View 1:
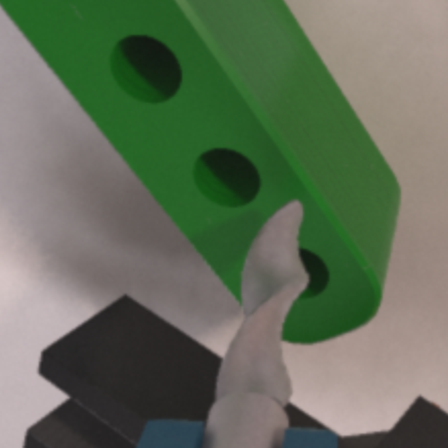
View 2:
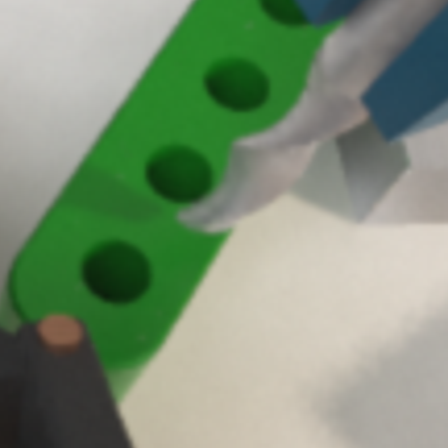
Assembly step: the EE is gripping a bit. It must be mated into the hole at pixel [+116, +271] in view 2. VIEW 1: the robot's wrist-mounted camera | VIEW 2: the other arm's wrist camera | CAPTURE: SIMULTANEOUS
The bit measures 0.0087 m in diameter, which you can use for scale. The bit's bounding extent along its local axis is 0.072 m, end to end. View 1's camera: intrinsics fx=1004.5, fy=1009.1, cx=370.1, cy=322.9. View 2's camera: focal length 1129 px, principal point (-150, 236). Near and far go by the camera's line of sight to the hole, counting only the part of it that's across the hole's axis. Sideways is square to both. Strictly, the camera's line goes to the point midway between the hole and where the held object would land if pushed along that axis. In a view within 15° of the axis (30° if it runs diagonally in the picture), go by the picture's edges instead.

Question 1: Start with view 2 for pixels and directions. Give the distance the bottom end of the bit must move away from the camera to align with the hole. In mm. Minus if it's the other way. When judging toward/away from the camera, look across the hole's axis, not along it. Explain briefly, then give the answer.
View 2: leading end at (207, 218), hole at (116, 271)
View 1: leading end at (285, 224), hole at (297, 273)
Let g be the gap along the axis, d the offset away from view 2's camera, and s the offset to the right in view 2
s ≈ 6.8 mm
In view 2 it looks 12.1 mm out along the axis: 0.47 g + 0.88 d - 0.04 s = 12.1
In view 1 it looks -6.1 mm out along the axis: 0.63 g - 0.52 d - 0.57 s = -6.1
Solving: g = 5.6 mm, d = 11.1 mm
=> -11.1

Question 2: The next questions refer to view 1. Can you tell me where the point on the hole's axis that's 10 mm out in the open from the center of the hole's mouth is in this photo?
(284, 314)

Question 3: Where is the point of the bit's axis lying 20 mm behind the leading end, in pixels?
(269, 309)

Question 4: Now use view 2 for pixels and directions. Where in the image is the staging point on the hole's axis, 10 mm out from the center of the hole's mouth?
(133, 239)

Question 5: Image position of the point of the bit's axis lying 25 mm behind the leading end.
(292, 134)

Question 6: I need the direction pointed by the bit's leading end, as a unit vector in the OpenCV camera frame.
[-0.10, 0.37, 0.92]

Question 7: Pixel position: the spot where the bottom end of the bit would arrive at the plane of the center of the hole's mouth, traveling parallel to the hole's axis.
(195, 236)

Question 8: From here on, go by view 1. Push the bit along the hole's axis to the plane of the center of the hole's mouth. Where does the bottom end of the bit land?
(293, 202)

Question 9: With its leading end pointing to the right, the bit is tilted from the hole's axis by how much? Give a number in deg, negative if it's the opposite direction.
-5

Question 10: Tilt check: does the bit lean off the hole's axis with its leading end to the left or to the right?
left
